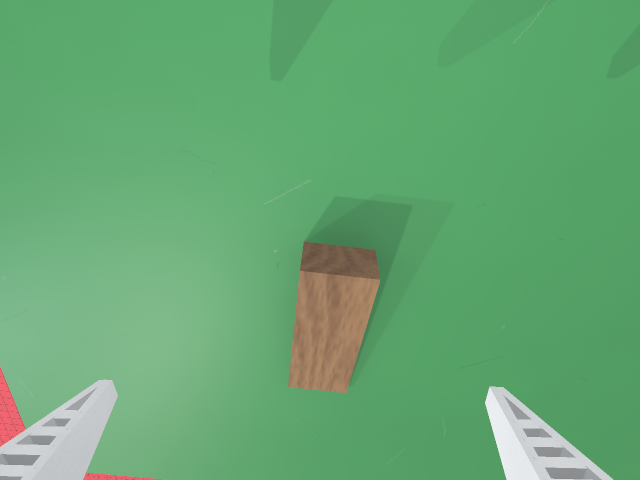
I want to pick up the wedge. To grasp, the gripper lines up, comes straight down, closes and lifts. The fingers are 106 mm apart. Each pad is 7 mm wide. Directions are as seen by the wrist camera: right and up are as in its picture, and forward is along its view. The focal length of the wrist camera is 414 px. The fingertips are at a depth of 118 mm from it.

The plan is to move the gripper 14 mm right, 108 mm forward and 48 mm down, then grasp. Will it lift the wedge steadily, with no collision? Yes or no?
No
